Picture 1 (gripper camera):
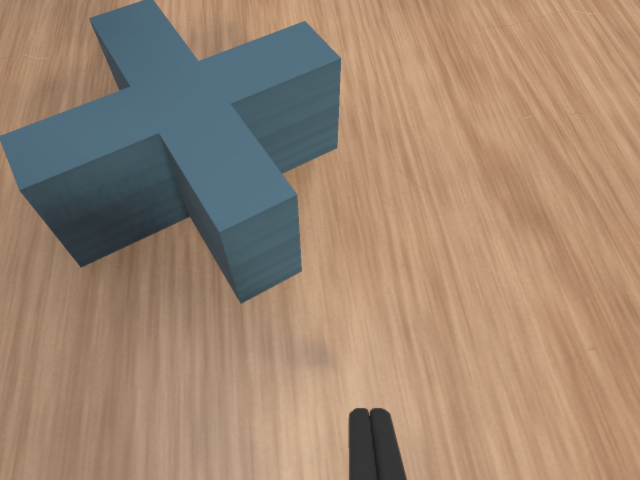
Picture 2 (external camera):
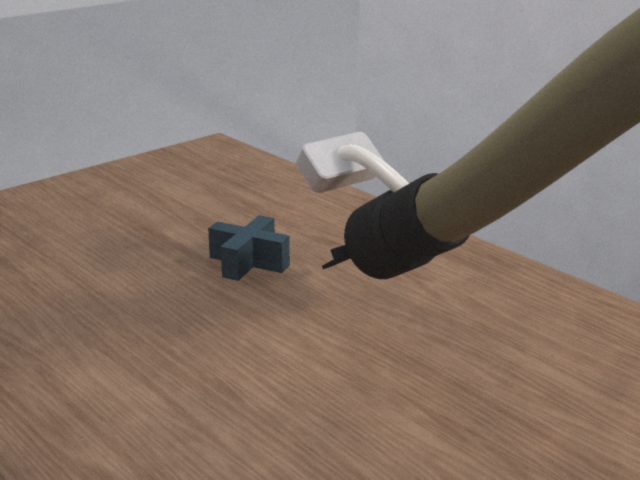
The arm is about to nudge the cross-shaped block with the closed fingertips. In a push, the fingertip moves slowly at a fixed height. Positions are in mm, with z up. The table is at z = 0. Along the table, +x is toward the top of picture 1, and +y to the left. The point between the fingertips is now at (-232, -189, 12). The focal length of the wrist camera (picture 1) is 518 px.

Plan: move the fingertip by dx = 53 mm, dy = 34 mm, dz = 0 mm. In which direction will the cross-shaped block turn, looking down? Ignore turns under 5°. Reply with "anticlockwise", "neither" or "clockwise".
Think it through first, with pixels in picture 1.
The push goes from (369, 414) to (229, 206).
In picture 1, it goes mostly up.
The center of mass is at (194, 143). Projected to the push's height, it's at (197, 156).
The push's line passes through the center of mass.
Pushing up, through the center of mass, slides it with almost no turn.
Answer: neither

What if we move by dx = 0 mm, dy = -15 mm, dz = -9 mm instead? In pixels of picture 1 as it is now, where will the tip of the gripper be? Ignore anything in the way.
(433, 424)

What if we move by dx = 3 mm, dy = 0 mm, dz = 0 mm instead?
(368, 401)
